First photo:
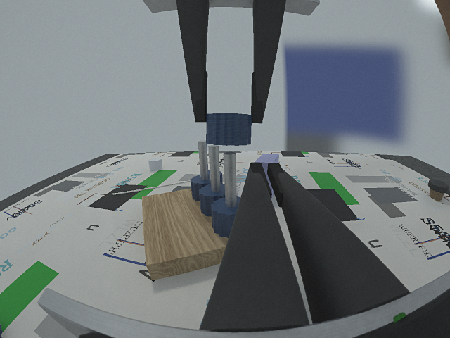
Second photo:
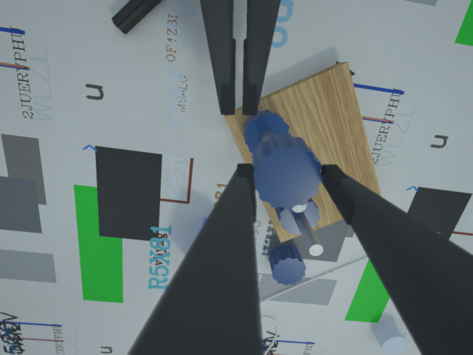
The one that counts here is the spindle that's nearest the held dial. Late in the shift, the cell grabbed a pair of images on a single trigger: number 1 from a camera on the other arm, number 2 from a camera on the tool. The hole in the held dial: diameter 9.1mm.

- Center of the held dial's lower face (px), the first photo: [228, 143]
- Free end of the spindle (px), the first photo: [229, 153]
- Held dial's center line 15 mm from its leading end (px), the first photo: [228, 122]
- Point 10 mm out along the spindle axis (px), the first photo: [229, 139]
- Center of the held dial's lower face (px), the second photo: [281, 162]
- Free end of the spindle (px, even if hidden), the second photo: [278, 153]
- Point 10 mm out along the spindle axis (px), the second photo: [282, 159]
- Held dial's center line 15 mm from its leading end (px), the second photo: [285, 174]
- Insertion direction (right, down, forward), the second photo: [-0.04, -0.37, 0.93]
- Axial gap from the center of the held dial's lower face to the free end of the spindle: 6.6 mm
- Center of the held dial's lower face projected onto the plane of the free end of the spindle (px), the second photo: [279, 158]
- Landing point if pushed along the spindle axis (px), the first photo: [228, 152]
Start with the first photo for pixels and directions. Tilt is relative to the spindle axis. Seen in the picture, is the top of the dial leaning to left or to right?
right
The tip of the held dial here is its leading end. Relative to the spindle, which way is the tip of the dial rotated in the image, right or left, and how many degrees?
Left, 3 degrees
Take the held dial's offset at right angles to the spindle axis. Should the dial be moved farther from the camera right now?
No
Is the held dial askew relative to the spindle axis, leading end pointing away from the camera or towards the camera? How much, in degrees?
4° towards
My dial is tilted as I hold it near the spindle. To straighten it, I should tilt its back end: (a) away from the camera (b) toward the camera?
b
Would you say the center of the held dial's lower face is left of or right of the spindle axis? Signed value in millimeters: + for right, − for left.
-0.4
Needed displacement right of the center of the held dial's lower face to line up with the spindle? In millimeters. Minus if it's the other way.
0.4
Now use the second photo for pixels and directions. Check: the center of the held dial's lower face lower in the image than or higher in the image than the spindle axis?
Lower
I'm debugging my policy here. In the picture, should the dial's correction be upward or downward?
Upward
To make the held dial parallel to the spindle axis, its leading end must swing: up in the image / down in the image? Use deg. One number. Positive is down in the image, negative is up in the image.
4
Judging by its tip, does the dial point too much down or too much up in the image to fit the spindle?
up
